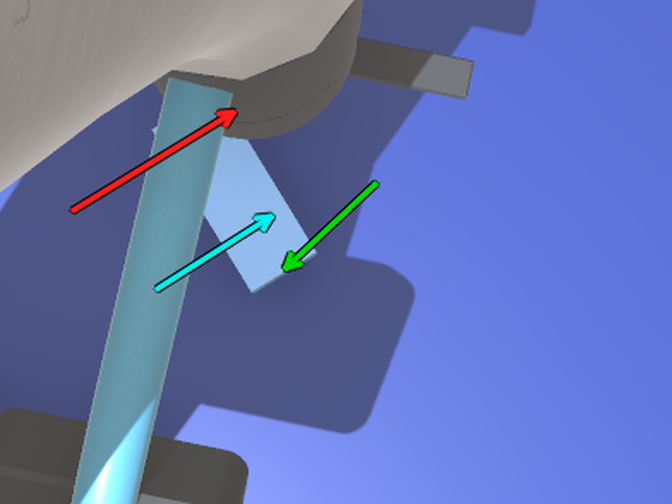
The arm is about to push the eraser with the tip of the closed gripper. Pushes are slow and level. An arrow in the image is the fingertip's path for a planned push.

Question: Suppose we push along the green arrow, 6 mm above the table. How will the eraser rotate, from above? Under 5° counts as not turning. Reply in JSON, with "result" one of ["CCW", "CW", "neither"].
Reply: {"result": "CW"}
